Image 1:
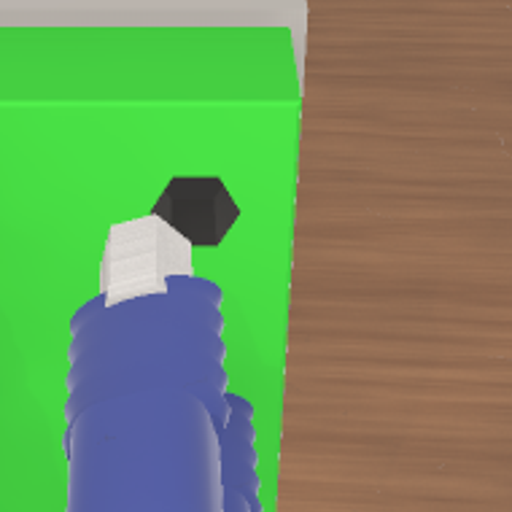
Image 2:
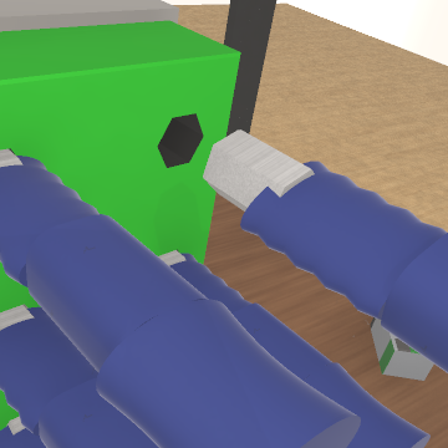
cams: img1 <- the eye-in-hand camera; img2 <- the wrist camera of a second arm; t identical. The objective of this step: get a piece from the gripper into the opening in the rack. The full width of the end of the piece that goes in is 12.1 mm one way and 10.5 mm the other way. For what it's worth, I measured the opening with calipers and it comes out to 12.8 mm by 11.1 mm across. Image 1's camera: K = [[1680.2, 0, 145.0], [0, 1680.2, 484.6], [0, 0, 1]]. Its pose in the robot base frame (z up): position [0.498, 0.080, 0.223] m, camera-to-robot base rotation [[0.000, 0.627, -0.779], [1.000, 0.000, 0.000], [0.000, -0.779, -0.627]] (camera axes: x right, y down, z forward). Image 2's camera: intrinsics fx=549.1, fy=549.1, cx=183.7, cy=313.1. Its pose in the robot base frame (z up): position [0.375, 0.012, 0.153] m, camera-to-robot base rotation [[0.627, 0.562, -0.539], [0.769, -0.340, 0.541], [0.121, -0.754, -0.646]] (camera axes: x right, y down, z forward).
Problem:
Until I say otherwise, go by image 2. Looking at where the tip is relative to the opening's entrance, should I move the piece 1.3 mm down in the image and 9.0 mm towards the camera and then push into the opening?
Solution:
Not yet. That move goes the wrong way. Twist the piece 17° clockwise, as seen from its back end. Shift the piece 1.3 mm down in the image and 9.0 mm away from the camera. Then push it straight in.
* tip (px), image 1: (145, 252)
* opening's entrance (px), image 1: (195, 212)
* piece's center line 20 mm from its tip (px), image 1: (145, 340)
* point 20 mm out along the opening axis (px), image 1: (198, 289)
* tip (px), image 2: (227, 161)
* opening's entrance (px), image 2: (181, 141)
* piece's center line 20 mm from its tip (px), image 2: (311, 213)
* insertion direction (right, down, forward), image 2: [-0.63, -0.56, 0.54]
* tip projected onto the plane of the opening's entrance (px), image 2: (157, 118)
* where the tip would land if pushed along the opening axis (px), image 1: (145, 174)
